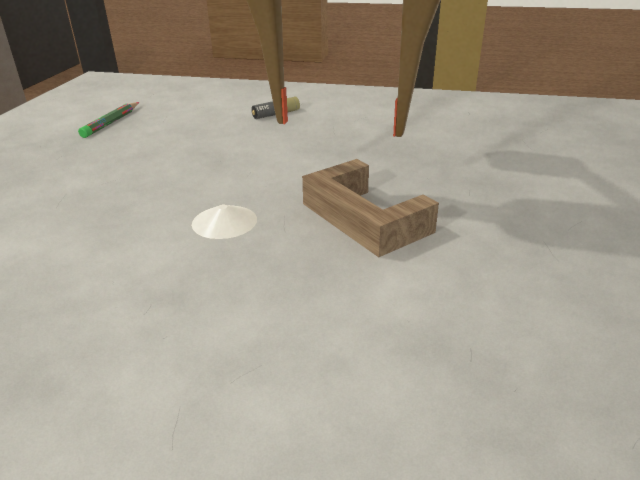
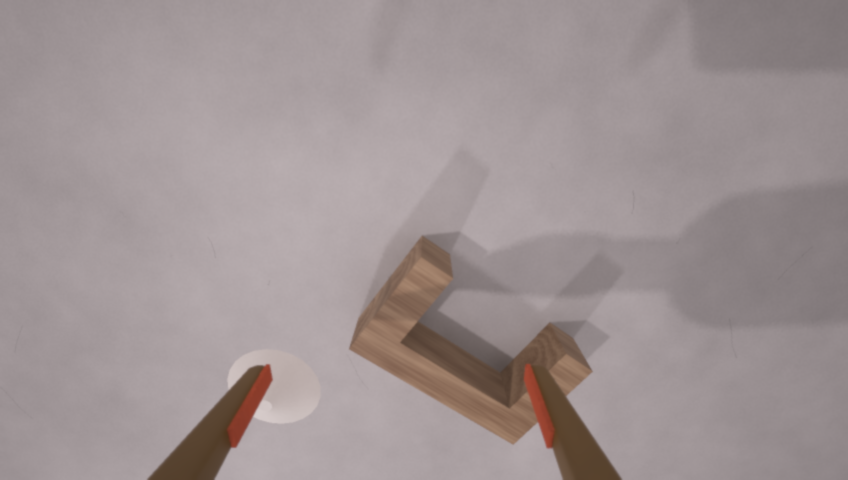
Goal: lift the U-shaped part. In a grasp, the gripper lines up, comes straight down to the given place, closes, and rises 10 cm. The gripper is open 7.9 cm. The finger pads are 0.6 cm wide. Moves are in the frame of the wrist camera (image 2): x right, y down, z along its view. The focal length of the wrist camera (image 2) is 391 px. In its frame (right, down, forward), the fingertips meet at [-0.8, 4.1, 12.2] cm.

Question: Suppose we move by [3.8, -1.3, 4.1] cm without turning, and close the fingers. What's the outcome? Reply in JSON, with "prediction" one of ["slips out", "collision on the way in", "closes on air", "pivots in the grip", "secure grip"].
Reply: {"prediction": "collision on the way in"}

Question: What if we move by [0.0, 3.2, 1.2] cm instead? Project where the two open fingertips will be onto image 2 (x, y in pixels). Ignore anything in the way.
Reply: [285, 452] and [515, 453]

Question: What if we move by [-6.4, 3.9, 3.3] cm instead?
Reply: [143, 440] and [340, 440]

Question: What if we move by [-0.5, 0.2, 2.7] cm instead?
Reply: [285, 353] and [491, 353]

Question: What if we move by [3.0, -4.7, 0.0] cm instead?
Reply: [368, 222] and [622, 221]
